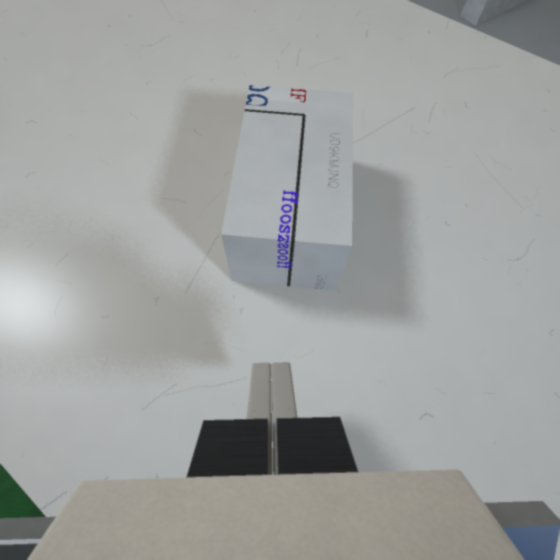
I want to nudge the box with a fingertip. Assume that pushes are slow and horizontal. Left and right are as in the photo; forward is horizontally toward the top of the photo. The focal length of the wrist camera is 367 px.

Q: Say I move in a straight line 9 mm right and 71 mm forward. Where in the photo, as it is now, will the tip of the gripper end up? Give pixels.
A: [292, 230]

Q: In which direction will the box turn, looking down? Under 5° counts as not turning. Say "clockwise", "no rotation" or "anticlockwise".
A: no rotation

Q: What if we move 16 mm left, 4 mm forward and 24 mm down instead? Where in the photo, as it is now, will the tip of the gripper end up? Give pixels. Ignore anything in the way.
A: [235, 387]

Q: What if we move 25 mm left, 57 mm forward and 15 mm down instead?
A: [221, 272]

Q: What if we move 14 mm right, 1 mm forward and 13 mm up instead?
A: [310, 379]

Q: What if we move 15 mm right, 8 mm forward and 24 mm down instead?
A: [305, 380]
